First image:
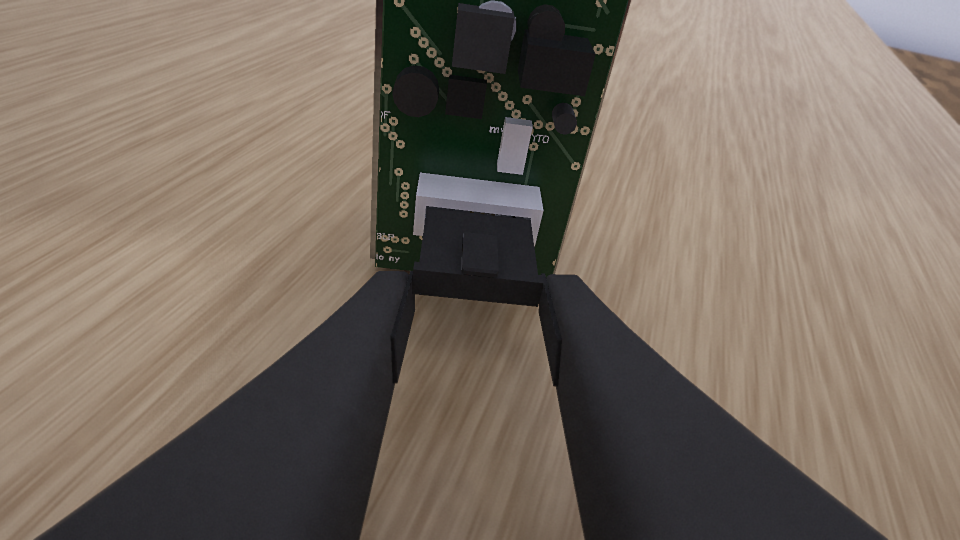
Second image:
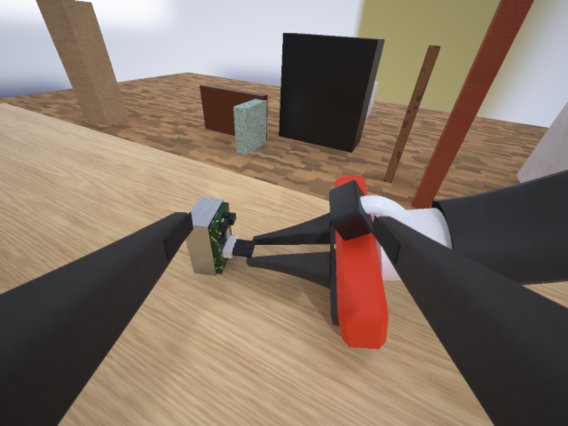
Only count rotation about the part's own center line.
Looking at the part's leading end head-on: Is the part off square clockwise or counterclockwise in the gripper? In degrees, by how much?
7° counterclockwise
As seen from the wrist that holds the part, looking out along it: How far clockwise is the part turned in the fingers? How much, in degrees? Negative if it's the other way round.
7
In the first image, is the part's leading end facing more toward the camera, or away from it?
away
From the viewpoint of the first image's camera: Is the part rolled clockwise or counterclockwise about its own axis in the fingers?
clockwise
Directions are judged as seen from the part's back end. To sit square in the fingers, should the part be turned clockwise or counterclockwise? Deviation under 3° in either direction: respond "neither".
counterclockwise
